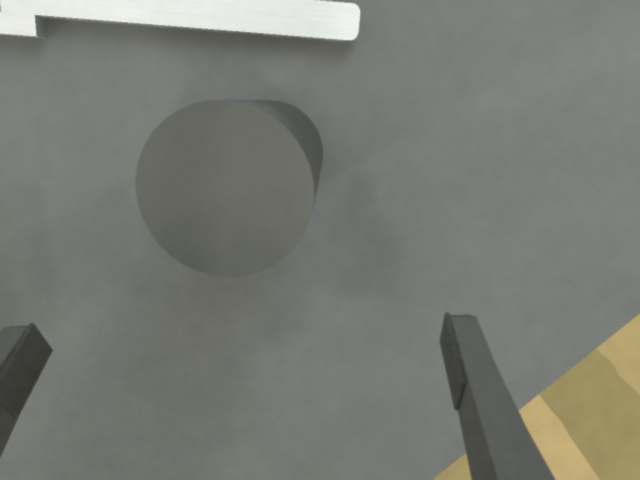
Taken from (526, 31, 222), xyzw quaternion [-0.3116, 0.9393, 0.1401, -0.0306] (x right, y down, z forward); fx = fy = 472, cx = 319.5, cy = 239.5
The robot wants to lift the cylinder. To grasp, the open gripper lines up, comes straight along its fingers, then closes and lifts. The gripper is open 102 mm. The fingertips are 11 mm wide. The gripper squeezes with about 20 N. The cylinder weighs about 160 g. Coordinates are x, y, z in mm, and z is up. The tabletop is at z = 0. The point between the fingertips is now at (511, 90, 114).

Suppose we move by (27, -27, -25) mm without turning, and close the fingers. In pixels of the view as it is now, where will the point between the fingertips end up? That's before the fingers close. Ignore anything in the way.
(229, 170)

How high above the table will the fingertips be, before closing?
88 mm

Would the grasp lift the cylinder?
Yes

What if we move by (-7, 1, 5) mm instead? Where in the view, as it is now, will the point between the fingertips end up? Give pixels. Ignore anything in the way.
(254, 360)

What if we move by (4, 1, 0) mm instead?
(224, 326)

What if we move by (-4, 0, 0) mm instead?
(253, 340)

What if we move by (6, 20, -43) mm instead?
(219, 305)
